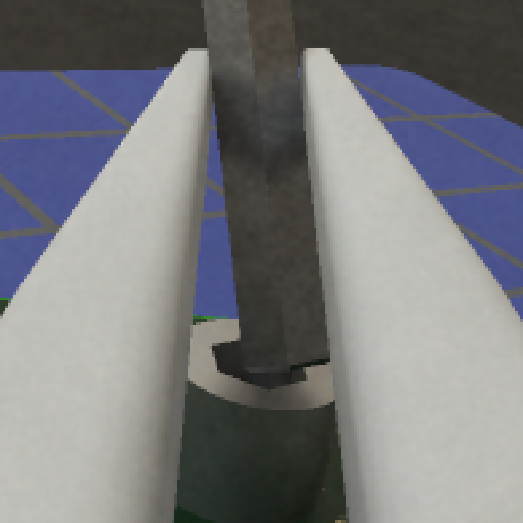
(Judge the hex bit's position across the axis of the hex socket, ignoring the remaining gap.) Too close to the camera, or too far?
Too close.

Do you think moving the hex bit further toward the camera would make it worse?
Yes

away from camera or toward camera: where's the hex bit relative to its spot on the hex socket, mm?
toward camera, 4.6 mm

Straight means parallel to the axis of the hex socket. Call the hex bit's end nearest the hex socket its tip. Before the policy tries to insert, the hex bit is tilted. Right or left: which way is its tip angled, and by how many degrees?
Right, 19.2 degrees

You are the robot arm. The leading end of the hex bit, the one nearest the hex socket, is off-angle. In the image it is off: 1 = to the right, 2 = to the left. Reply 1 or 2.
1

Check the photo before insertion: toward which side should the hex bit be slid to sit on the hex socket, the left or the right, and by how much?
The left, 2.9 mm

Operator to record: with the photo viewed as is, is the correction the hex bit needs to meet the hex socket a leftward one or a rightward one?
Leftward

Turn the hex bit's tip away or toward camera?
away

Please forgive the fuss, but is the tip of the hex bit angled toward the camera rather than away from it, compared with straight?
Yes

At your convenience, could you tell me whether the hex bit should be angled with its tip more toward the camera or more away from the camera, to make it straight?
Away
